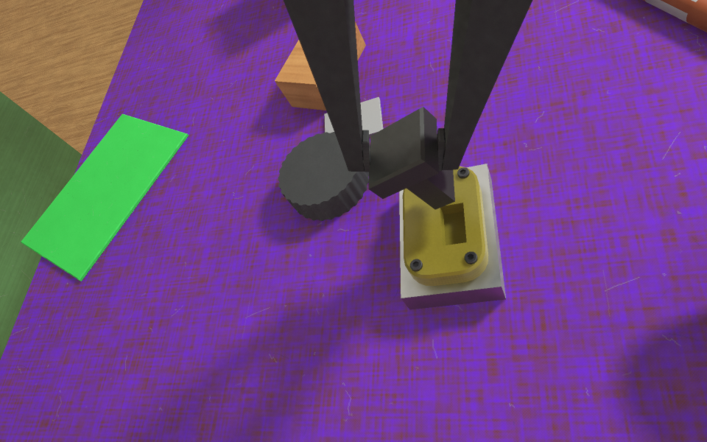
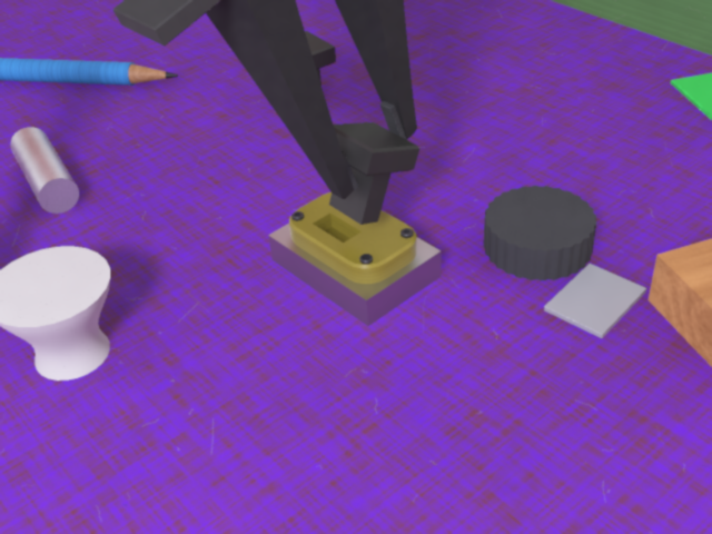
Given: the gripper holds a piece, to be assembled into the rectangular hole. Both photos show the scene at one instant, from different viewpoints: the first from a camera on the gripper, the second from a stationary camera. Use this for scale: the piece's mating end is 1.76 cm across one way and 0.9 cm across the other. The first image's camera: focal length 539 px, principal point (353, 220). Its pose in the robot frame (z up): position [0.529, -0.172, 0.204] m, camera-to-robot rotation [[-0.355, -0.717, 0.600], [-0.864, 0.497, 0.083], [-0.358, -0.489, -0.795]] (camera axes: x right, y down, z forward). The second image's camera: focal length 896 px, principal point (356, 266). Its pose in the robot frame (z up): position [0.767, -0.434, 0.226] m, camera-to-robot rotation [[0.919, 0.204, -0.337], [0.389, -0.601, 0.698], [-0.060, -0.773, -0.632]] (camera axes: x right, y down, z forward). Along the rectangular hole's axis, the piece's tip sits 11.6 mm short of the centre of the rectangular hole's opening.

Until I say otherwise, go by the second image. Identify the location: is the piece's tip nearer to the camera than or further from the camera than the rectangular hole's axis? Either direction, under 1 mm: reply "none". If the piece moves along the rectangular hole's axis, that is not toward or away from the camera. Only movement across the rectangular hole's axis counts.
Nearer
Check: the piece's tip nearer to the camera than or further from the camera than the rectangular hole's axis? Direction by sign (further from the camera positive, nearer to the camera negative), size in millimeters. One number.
-7.7
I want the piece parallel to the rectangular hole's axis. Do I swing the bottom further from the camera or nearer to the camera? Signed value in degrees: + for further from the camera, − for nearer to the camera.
+12.8
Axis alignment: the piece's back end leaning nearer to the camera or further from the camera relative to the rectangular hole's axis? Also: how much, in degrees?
12.8° further
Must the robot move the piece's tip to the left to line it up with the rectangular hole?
Yes
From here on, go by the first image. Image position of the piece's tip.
(444, 186)
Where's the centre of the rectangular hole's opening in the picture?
(452, 223)
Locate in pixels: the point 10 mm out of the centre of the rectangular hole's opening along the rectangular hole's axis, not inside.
(447, 211)
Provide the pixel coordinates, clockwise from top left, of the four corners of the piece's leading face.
(433, 173), (452, 164), (455, 201), (435, 209)
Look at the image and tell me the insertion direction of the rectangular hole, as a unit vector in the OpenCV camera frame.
[0.36, 0.49, 0.80]
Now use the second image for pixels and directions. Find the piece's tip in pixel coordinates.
(353, 213)
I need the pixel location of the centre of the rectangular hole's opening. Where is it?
(336, 227)
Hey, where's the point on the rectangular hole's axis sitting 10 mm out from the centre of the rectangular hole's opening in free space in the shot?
(334, 206)
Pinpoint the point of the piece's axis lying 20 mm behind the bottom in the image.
(366, 163)
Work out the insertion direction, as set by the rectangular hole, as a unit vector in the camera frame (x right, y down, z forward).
[0.06, 0.77, 0.63]
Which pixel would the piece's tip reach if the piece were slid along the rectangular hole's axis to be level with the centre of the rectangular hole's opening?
(355, 238)
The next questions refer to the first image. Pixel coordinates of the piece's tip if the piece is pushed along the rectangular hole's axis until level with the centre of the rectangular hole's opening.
(450, 202)
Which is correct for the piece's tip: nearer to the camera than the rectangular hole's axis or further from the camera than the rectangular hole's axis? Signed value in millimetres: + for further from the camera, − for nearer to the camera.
+9.9
